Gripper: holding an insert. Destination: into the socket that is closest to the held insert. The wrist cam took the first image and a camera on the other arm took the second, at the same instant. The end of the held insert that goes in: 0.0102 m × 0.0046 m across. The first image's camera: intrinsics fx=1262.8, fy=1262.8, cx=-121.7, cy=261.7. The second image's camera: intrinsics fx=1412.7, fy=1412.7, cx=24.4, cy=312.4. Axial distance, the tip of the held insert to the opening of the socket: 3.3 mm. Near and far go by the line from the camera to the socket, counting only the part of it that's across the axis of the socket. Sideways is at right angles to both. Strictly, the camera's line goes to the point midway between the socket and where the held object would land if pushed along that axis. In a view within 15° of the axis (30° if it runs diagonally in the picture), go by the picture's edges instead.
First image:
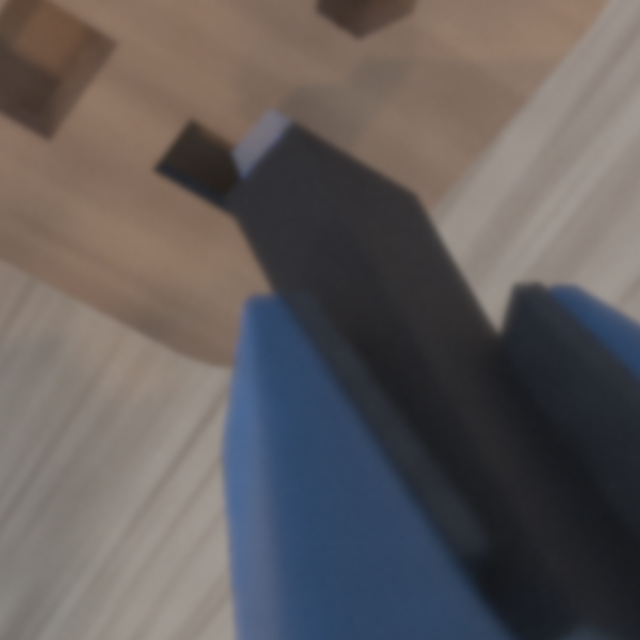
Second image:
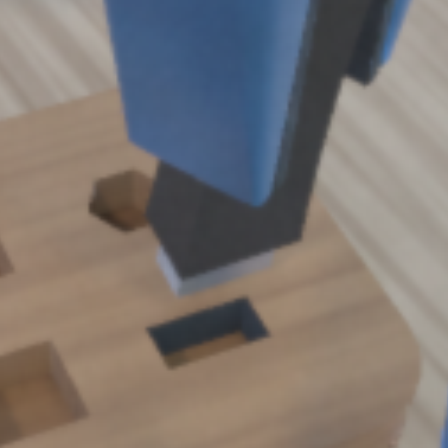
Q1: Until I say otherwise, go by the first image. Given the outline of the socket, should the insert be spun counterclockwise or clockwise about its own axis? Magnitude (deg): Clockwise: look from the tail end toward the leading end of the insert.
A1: clockwise, 1°
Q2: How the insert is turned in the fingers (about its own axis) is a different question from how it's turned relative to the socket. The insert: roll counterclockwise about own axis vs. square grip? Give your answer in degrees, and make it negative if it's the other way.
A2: -30
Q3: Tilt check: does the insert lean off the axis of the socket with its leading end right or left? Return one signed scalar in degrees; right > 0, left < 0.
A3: 7
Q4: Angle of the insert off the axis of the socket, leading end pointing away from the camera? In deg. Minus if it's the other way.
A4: -2
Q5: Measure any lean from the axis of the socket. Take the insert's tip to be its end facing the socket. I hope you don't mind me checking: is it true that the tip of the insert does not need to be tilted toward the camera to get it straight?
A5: Yes
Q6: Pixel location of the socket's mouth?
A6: (221, 174)
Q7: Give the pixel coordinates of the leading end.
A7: (297, 156)
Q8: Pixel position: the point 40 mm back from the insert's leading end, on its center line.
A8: (494, 512)
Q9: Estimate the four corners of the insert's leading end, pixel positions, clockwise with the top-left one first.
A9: (269, 108), (360, 162), (324, 201), (234, 150)
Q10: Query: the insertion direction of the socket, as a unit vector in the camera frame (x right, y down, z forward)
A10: [-0.07, -0.47, 0.88]
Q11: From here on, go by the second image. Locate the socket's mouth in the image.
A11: (208, 332)
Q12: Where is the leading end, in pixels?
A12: (212, 265)
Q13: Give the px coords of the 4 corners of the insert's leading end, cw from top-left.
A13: (158, 262), (246, 233), (266, 268), (178, 298)
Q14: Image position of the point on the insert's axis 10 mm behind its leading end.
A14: (227, 205)
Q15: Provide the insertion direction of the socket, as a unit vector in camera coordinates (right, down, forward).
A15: [0.02, 0.63, 0.78]
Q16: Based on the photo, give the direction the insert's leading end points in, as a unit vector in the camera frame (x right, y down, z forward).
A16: [-0.02, 0.53, 0.85]
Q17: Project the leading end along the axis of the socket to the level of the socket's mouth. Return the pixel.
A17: (210, 287)
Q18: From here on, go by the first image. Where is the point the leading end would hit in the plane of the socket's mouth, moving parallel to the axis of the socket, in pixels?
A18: (283, 140)
